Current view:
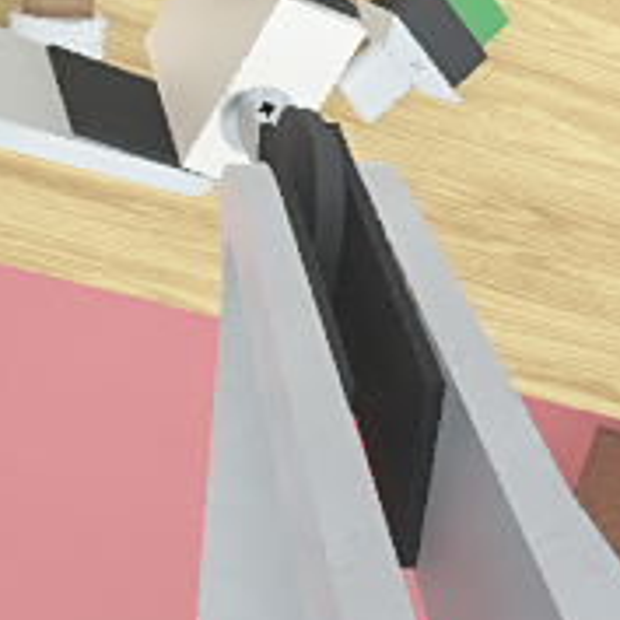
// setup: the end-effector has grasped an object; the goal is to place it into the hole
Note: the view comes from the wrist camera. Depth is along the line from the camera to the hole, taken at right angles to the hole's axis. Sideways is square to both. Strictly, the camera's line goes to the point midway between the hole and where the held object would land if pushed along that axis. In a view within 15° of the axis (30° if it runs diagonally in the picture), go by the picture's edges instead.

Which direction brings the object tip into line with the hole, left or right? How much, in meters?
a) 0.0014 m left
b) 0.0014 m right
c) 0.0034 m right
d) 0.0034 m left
b
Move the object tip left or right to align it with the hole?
right
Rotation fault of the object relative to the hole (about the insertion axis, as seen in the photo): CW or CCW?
CCW
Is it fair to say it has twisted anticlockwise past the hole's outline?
Yes
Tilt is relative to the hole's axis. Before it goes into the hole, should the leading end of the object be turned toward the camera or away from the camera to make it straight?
toward
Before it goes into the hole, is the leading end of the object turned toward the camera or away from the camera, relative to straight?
away
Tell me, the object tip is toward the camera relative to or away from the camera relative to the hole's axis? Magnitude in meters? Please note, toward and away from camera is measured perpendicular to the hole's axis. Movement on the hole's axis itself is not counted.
toward, 0.0039 m
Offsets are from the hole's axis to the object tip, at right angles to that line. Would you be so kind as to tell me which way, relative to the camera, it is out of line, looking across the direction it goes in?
Toward the camera
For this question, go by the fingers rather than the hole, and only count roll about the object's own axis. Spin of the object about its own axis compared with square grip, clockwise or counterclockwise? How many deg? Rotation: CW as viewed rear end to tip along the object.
clockwise, 9°
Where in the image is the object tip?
[243, 107]
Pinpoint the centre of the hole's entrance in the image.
[259, 121]
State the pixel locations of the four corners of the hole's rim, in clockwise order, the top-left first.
[264, 100], [276, 105], [254, 141], [242, 136]
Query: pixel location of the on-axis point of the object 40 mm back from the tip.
[306, 227]
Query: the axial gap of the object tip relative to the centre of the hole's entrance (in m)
0.0005 m
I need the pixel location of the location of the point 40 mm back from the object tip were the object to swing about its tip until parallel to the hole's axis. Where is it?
[330, 305]
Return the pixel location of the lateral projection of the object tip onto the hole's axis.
[260, 123]
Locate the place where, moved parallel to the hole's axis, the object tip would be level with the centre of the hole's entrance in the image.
[242, 105]
